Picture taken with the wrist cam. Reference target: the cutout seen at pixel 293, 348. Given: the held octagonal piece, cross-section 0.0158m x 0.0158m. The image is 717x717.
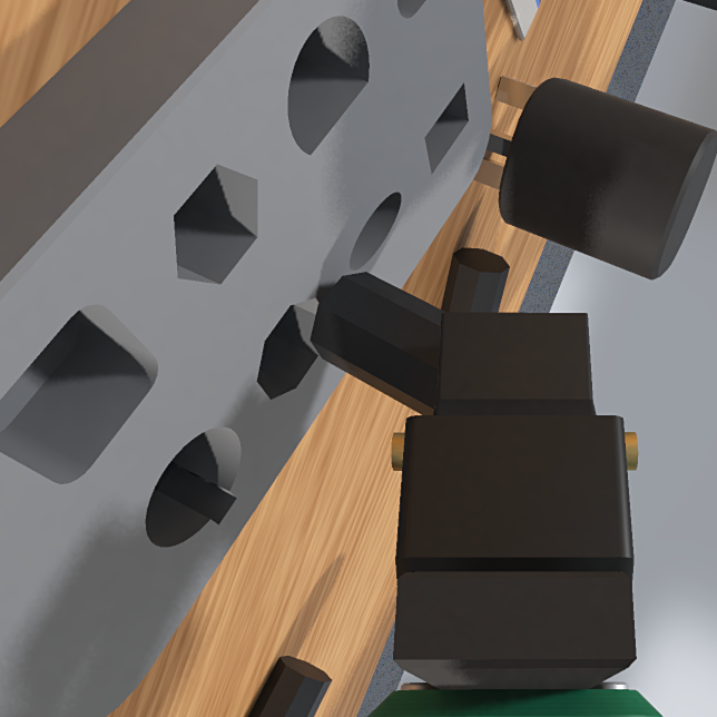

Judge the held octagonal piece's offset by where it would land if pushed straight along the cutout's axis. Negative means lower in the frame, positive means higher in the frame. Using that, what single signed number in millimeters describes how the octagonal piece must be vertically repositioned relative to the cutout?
-8.9 mm

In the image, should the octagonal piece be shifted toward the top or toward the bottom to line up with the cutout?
Toward the bottom

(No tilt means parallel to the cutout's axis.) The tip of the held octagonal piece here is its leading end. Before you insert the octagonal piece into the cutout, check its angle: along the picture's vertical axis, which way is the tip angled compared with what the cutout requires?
Up

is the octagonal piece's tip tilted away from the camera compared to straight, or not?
yes

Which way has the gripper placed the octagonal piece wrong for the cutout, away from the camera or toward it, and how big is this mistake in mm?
Away from the camera, 3.8 mm.

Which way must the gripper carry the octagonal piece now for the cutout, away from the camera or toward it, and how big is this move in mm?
Toward the camera, 3.8 mm.

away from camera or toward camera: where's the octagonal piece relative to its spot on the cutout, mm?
away from camera, 3.8 mm
